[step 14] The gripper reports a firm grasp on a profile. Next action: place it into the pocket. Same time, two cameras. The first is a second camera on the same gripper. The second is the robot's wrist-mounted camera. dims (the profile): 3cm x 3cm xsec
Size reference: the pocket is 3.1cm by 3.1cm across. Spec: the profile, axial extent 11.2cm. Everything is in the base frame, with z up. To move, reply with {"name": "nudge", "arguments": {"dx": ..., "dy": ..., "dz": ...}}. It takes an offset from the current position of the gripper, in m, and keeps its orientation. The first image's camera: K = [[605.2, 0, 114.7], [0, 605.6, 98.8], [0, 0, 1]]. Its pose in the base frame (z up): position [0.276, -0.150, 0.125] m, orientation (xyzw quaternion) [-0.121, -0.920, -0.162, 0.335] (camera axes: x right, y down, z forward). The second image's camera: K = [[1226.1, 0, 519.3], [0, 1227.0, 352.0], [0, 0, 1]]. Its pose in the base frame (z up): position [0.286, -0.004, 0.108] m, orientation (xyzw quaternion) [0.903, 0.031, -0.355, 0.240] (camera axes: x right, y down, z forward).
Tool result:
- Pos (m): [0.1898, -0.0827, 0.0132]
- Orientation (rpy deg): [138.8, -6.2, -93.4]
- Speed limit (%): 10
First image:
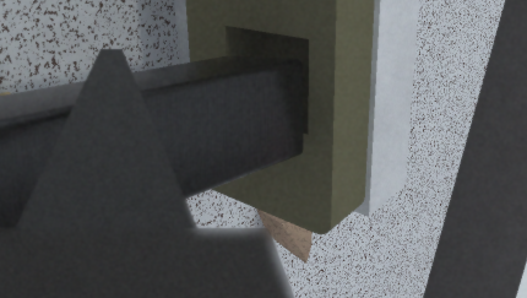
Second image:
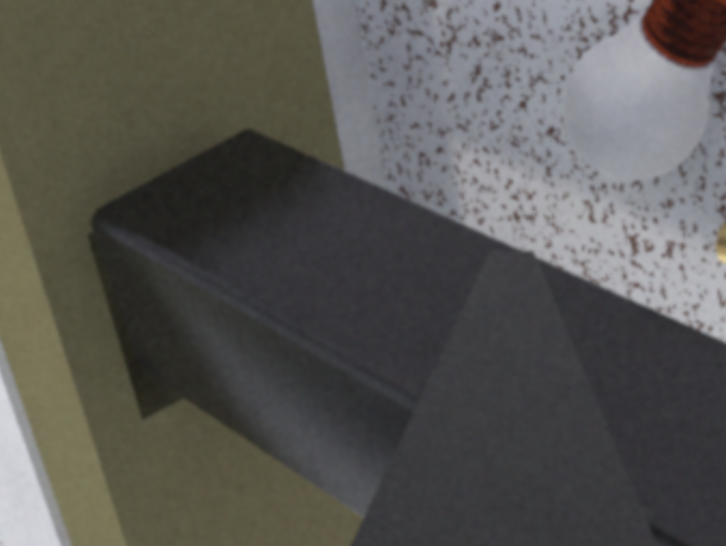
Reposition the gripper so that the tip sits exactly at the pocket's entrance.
{"name": "nudge", "arguments": {"dx": -0.0031, "dy": -0.0075, "dz": -0.0005}}
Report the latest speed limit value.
10%
